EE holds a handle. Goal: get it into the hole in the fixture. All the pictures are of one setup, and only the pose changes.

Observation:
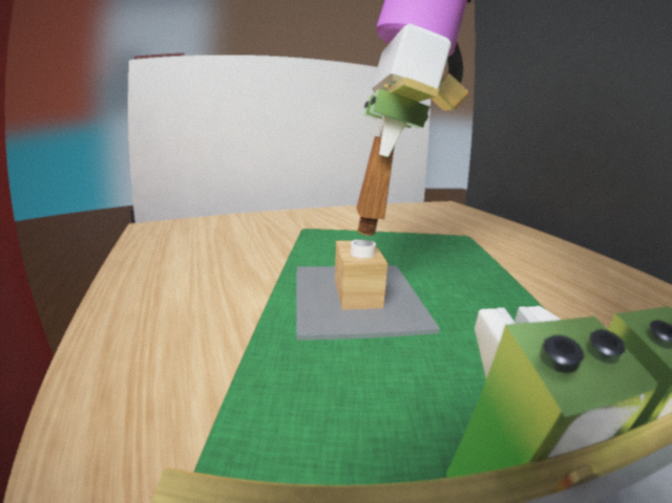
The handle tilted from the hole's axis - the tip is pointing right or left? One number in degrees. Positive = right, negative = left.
-8
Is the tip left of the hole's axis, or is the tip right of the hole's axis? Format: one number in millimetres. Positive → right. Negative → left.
+1.8
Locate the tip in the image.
(366, 231)

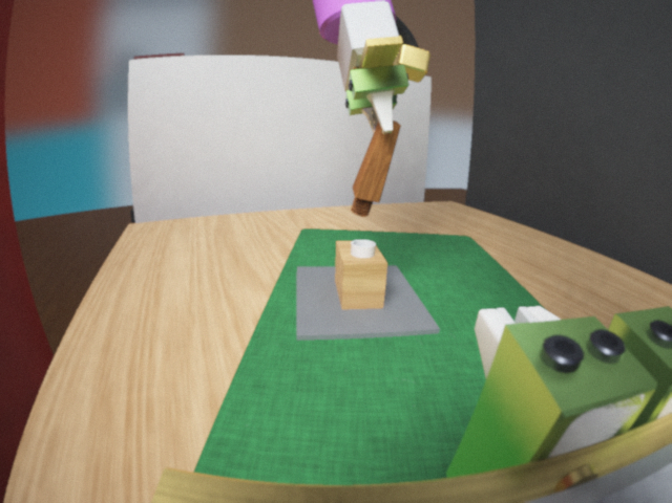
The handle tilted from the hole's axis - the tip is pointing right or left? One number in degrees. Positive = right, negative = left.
-15
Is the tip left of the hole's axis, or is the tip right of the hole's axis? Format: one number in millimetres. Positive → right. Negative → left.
-4.7
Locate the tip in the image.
(359, 212)

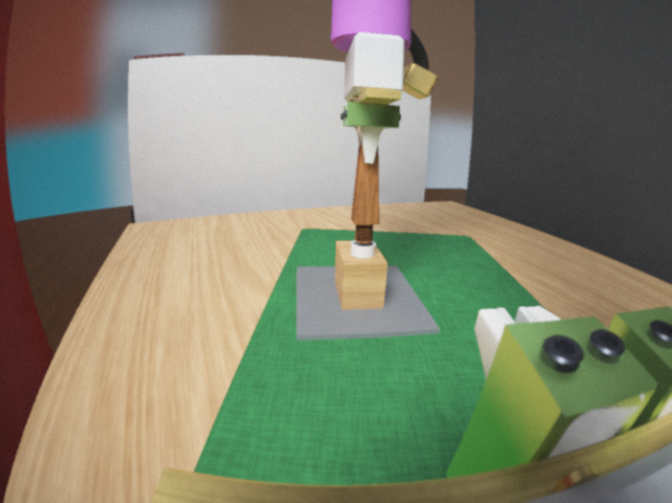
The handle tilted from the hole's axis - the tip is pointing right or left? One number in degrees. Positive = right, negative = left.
0
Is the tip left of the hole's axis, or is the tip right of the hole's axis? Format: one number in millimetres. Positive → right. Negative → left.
0.0
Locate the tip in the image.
(363, 240)

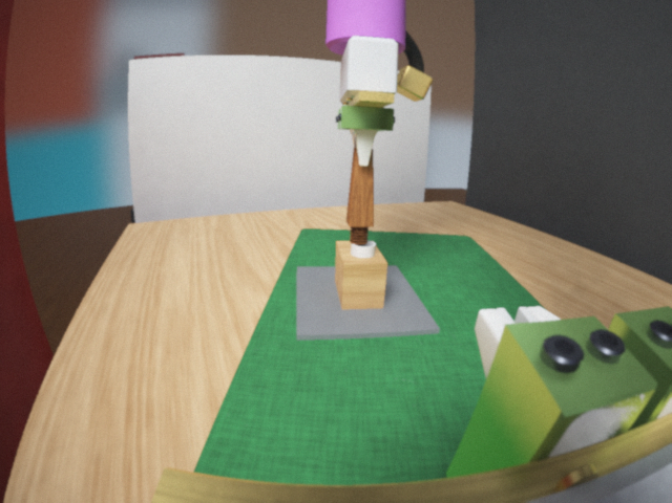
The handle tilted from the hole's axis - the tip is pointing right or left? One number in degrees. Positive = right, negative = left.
0
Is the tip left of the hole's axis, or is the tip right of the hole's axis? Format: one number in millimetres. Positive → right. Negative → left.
-4.2
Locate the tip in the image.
(358, 242)

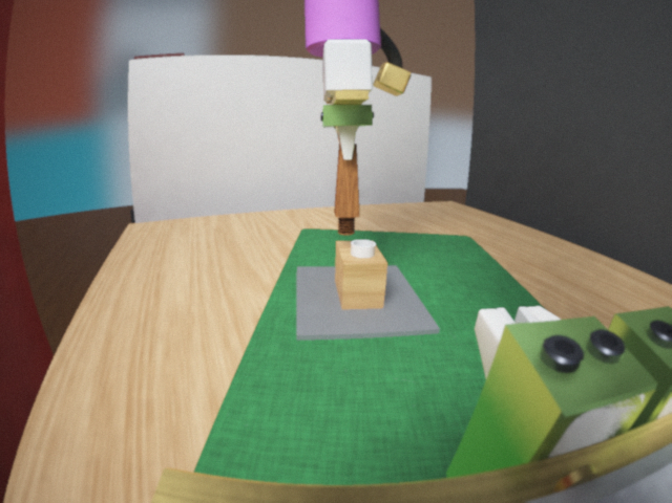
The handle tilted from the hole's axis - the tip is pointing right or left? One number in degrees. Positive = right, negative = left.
+1
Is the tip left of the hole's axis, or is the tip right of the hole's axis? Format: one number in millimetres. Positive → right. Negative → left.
-15.4
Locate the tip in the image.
(346, 232)

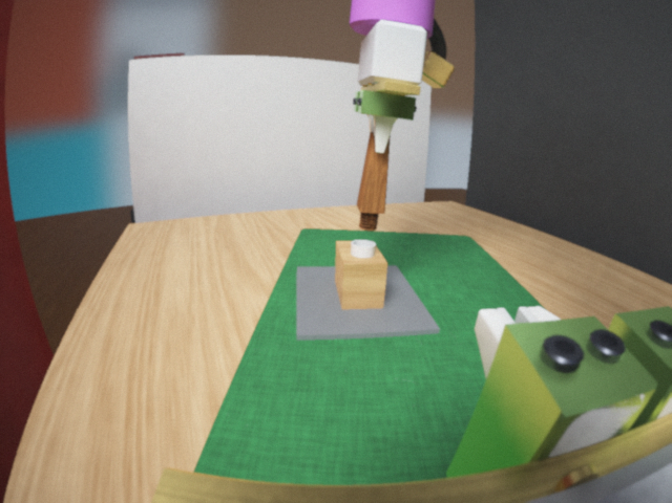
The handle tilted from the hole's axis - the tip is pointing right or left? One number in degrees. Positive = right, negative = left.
-4
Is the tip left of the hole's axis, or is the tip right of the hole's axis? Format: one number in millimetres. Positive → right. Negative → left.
+2.8
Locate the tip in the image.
(367, 227)

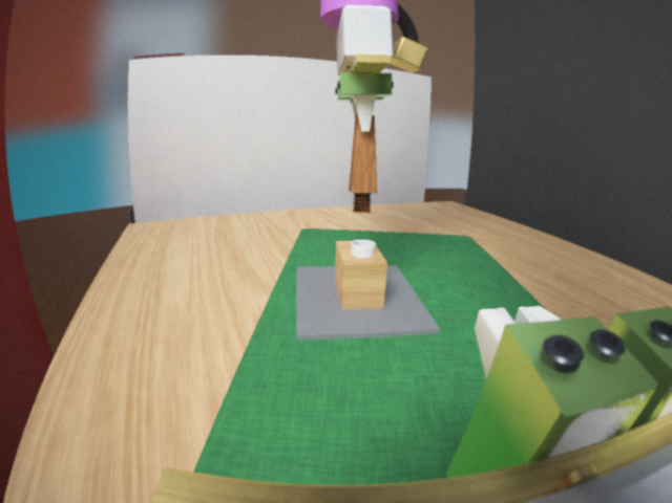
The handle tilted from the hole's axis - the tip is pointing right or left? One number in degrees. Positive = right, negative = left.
+1
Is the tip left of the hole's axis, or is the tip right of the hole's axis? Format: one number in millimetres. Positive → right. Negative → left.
-2.9
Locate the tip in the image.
(361, 212)

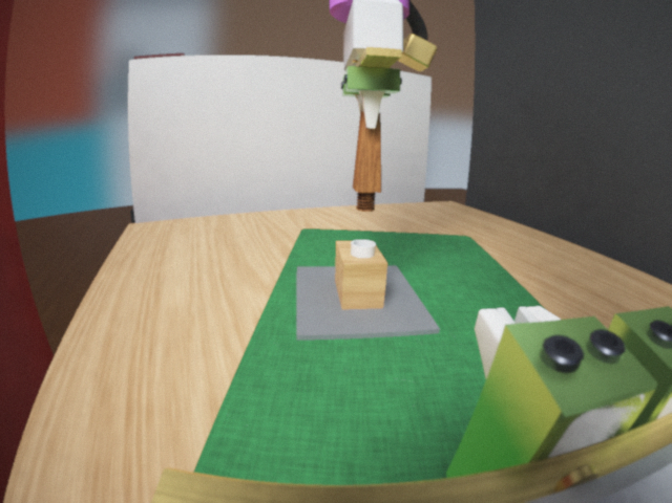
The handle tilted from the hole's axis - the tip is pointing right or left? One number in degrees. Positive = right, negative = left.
0
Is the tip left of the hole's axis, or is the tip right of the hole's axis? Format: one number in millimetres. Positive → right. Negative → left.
0.0
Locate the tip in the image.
(365, 209)
